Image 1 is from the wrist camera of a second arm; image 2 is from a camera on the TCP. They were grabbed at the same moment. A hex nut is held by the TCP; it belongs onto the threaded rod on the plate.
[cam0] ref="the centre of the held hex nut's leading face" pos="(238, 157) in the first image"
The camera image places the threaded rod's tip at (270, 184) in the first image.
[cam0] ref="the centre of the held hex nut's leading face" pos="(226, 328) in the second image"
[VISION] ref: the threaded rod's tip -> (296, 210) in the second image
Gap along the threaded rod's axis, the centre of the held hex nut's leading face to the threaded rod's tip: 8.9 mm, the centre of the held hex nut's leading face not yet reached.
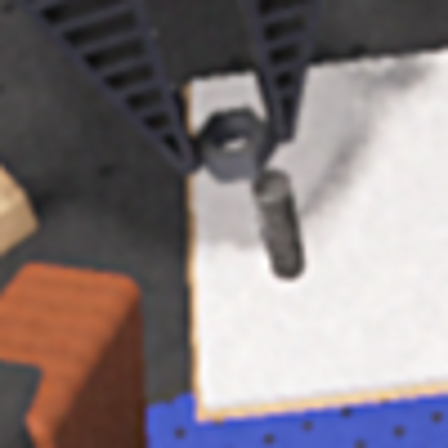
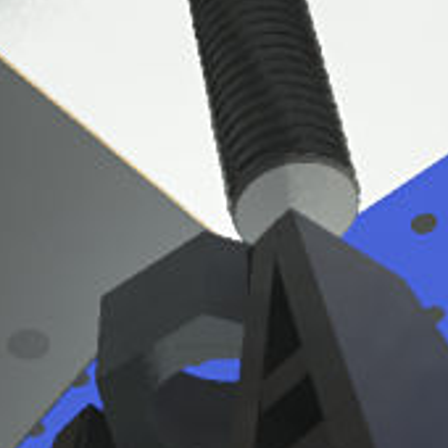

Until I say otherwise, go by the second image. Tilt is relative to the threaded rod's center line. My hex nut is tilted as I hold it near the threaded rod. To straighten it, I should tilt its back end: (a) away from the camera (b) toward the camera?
a
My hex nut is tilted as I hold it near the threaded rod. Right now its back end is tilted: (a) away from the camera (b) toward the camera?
b
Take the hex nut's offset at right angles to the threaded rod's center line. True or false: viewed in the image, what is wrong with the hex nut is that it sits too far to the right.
False
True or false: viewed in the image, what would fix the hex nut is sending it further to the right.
True
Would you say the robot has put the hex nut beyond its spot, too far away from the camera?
Yes
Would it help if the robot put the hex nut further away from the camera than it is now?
No
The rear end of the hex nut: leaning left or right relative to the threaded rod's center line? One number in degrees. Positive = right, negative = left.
-7
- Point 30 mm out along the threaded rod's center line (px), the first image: (254, 104)
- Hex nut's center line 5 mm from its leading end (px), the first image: (234, 142)
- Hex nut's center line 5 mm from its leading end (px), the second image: (227, 378)
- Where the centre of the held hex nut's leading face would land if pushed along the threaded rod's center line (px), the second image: (211, 241)
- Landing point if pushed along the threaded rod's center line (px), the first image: (243, 180)
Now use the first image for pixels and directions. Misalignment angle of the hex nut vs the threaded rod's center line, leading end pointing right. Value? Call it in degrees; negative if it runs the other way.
3
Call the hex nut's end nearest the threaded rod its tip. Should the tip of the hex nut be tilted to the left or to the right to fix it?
The tip should be tilted to the left.
